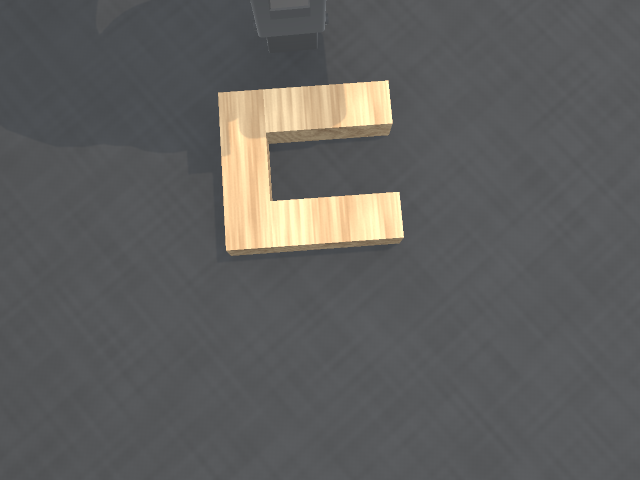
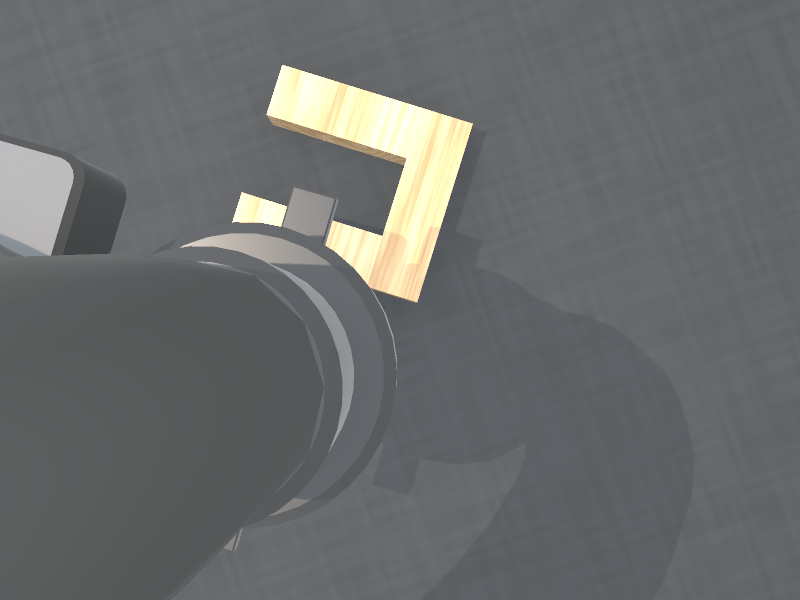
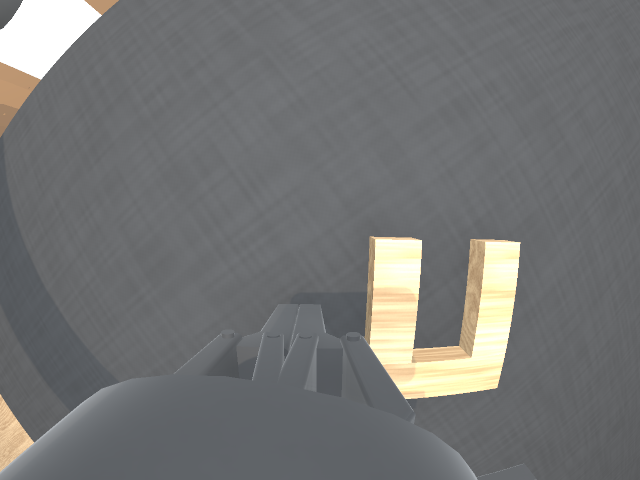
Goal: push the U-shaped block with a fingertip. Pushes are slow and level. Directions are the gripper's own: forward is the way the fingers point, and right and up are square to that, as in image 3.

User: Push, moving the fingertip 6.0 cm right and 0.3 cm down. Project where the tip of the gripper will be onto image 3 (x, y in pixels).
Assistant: [424, 330]

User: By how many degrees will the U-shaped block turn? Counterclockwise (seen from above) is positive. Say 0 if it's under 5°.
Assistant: 0
